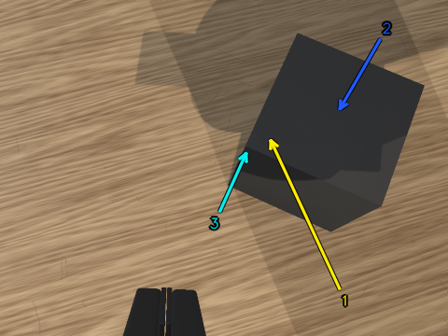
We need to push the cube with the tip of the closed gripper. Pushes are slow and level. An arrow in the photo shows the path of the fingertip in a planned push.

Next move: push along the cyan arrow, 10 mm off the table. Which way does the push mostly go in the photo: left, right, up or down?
up

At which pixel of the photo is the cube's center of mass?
(315, 140)

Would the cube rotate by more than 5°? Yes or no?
Yes
